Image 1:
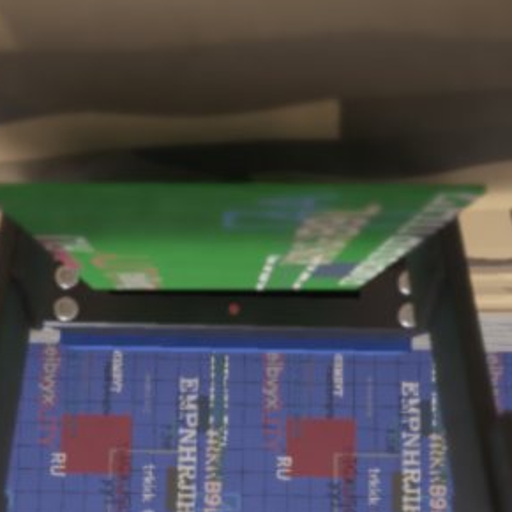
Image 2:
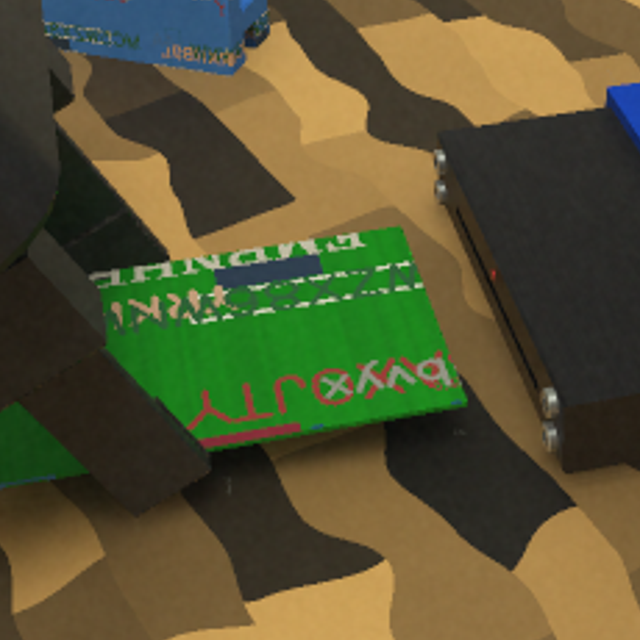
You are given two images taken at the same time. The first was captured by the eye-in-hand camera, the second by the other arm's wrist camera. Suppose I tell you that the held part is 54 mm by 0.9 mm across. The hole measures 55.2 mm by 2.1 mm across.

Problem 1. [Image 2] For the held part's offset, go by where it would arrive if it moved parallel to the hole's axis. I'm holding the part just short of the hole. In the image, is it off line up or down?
down
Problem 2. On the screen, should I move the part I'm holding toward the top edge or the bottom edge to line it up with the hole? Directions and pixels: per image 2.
top
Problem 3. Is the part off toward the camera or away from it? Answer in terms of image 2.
toward
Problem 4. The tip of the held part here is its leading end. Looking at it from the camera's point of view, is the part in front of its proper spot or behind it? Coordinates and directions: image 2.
front
